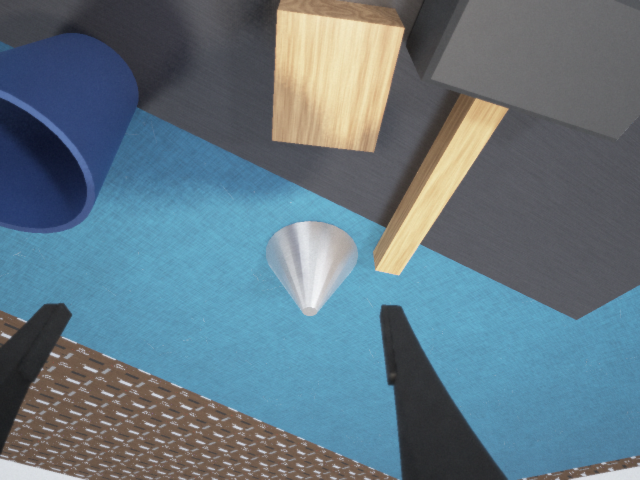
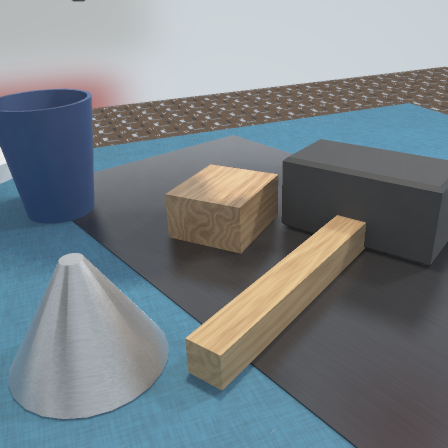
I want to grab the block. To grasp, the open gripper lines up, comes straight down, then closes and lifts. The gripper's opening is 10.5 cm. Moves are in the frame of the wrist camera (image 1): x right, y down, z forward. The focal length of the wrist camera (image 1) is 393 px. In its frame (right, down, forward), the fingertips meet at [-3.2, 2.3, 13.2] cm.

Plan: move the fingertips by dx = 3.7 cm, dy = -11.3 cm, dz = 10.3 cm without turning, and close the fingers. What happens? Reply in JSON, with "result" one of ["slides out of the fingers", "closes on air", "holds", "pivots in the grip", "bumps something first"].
{"result": "holds"}

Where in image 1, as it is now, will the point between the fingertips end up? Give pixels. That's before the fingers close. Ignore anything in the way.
[327, 89]

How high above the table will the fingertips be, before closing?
1.6 cm

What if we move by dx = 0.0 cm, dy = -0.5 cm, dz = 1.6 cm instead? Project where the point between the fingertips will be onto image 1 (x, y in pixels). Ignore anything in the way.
[234, 289]

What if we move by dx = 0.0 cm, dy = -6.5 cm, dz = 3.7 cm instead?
[244, 143]

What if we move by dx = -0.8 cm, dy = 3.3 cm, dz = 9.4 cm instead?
[249, 336]

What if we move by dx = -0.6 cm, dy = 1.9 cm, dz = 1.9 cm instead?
[219, 350]
